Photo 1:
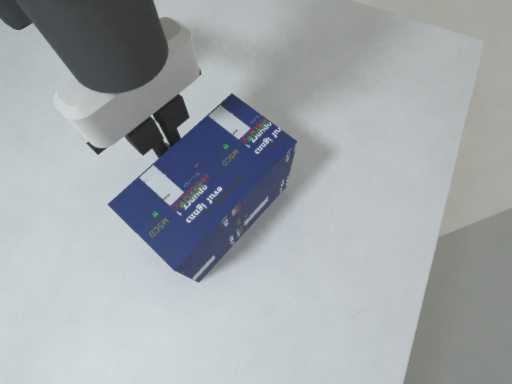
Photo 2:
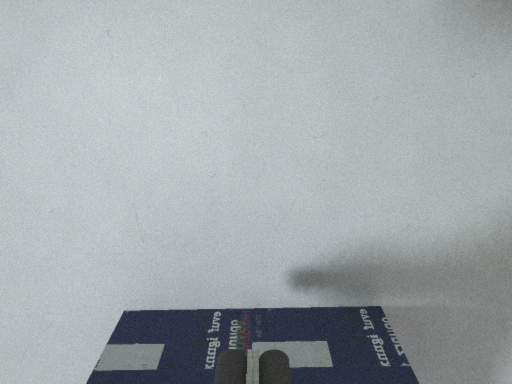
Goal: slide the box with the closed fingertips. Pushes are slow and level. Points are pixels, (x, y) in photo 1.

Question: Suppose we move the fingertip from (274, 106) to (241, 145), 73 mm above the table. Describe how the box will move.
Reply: It slides along with almost no turn.
